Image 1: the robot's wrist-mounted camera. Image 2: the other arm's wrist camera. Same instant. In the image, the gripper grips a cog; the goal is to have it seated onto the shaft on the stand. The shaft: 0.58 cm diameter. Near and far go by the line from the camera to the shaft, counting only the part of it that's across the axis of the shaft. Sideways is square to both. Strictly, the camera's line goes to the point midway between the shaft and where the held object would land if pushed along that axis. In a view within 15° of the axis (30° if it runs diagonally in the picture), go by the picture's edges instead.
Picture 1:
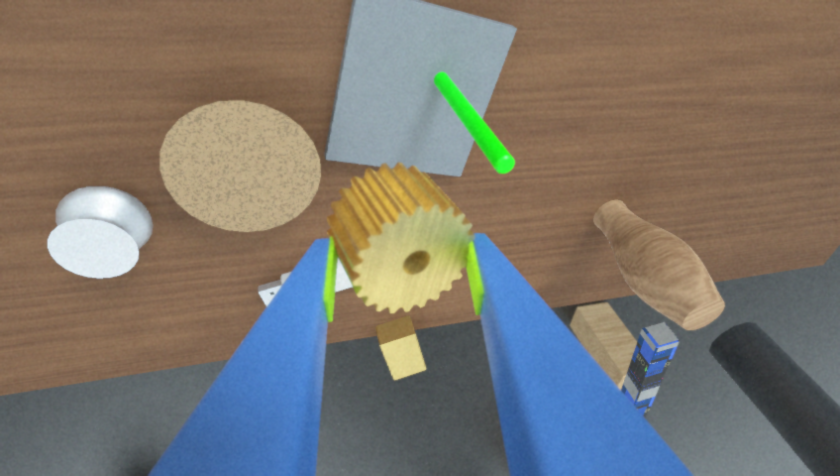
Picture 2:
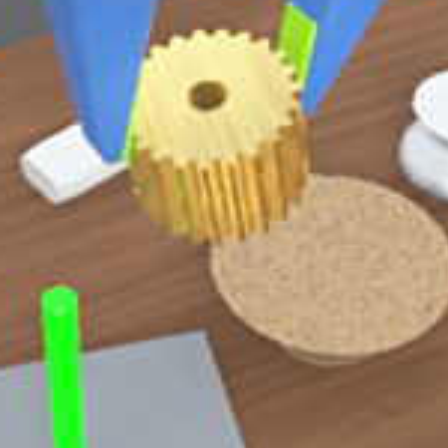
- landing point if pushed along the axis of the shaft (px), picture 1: [380, 203]
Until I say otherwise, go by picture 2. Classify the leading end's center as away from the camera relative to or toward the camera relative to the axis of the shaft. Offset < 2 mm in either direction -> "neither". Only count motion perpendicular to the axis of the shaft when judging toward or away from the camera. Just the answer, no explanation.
away
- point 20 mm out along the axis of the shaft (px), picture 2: [53, 213]
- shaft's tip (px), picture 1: [505, 165]
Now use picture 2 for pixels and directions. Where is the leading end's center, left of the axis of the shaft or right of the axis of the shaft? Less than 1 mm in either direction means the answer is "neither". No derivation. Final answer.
right
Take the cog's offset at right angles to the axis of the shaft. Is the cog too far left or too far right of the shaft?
right
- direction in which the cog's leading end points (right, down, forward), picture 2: [0.15, 0.68, 0.72]
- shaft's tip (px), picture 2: [59, 298]
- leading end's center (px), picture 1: [384, 215]
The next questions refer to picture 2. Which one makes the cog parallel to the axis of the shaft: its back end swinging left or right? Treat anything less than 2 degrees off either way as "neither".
right
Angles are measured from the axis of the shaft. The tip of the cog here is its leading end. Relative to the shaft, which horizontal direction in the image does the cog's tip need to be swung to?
Left
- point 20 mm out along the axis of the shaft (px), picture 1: [536, 206]
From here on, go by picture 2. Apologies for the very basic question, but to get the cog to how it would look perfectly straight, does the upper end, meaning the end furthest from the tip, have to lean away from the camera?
Yes
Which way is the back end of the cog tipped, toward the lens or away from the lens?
Toward the lens
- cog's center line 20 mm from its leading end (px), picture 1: [415, 260]
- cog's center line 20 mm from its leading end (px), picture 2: [208, 99]
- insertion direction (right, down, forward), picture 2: [0.01, 0.77, 0.64]
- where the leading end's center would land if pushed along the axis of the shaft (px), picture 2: [220, 198]
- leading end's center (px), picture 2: [221, 174]
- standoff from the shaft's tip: 6 mm
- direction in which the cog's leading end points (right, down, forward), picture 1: [-0.42, -0.56, 0.71]
